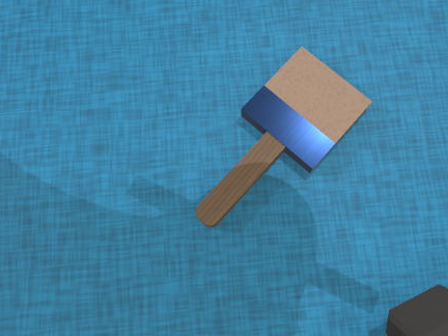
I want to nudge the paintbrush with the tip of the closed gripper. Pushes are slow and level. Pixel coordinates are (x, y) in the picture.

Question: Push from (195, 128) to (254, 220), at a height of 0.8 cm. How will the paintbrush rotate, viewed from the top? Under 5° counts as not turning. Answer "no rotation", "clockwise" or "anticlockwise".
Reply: anticlockwise
